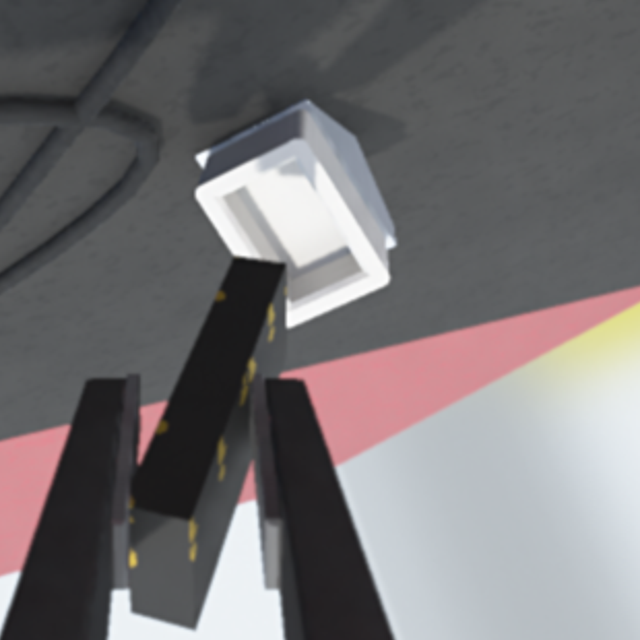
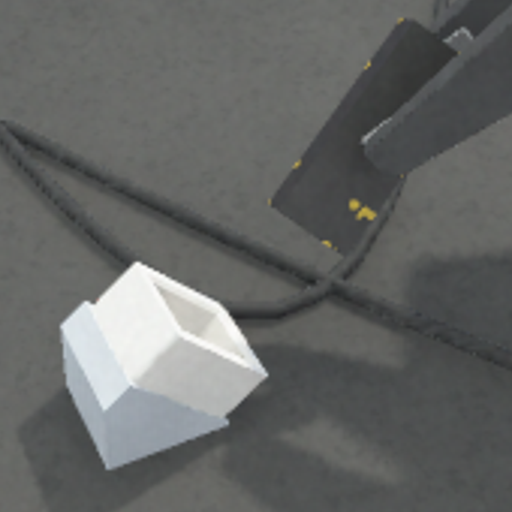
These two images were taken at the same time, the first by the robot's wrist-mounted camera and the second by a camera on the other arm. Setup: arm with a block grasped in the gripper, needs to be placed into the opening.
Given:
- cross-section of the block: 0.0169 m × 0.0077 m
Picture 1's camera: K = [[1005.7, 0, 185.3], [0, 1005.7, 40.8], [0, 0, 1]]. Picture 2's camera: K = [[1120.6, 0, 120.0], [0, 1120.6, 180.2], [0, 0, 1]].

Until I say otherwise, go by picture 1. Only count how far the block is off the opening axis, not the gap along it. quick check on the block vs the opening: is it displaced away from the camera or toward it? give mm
toward the camera, 3.0 mm
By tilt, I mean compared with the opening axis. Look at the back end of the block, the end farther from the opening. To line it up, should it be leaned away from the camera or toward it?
Toward it
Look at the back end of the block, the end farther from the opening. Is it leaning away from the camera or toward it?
Away
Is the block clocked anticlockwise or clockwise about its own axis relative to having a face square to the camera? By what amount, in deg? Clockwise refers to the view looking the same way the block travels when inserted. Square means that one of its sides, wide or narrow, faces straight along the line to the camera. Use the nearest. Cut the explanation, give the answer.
17° anticlockwise
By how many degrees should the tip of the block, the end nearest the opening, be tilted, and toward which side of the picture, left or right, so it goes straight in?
9° to the left
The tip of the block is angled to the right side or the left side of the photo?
It is angled to the right side.
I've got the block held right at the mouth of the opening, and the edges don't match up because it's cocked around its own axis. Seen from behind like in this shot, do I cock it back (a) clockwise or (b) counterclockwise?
b
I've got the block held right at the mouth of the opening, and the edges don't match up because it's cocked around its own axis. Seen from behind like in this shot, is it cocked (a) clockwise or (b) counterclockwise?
a
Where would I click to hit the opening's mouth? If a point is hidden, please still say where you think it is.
[292, 236]
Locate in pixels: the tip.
[261, 306]
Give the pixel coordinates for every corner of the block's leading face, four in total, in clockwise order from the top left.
[234, 254], [287, 262], [286, 356], [236, 346]
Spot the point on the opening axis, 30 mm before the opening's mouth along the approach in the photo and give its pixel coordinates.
[283, 338]
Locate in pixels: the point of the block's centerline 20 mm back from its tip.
[223, 403]
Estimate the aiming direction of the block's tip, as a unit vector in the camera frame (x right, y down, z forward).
[0.31, -0.40, 0.86]
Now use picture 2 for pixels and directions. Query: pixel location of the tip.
[306, 229]
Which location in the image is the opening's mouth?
[202, 319]
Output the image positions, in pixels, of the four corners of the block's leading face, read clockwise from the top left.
[268, 202], [333, 247], [344, 257], [277, 211]
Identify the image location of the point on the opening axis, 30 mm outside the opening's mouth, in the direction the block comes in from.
[306, 215]
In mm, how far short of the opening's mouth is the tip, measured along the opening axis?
27.3 mm
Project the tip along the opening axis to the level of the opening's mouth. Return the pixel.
[213, 322]
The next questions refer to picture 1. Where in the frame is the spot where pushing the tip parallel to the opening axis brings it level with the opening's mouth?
[272, 217]
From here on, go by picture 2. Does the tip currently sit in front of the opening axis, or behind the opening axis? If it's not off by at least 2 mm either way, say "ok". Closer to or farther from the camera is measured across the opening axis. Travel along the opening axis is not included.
Behind
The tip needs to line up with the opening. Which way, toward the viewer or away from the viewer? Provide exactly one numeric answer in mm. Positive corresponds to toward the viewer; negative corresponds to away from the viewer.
4.4
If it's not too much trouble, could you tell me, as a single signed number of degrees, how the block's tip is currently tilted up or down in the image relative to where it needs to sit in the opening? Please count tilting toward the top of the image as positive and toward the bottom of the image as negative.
-9°
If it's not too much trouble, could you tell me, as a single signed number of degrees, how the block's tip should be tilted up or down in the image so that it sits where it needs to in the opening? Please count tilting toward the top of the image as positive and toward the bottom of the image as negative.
+9°
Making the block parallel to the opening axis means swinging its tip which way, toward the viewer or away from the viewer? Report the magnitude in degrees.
7° away
